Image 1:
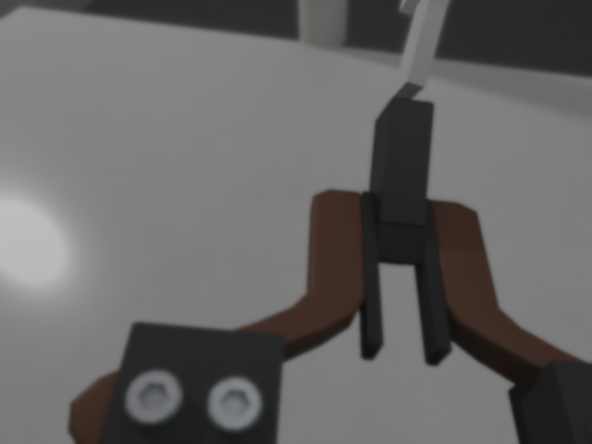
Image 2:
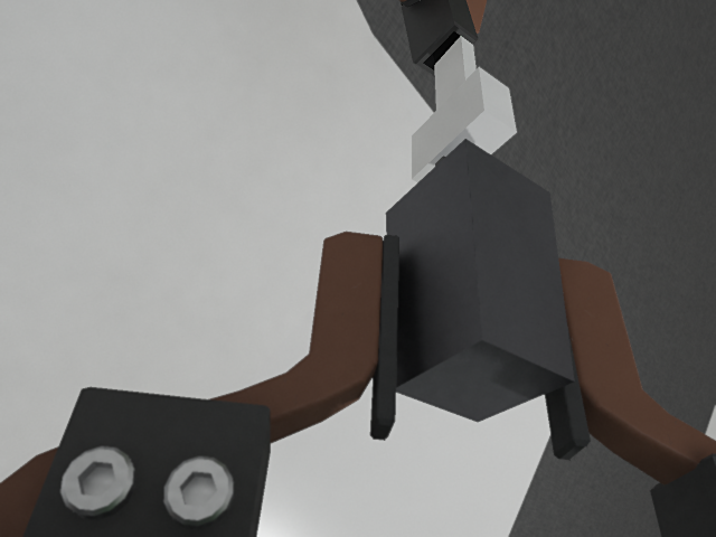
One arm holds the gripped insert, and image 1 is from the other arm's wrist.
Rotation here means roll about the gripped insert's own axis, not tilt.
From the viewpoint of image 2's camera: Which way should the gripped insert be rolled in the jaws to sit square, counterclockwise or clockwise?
counterclockwise
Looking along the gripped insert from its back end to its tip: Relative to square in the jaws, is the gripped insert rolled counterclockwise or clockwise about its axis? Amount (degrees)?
clockwise, 27°
